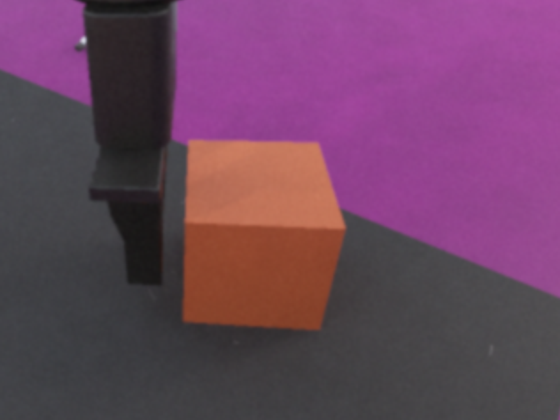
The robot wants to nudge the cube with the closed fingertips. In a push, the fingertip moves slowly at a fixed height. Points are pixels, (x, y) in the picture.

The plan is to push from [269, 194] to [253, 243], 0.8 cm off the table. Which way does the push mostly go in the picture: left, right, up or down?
down

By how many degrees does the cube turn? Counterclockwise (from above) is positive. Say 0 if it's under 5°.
0
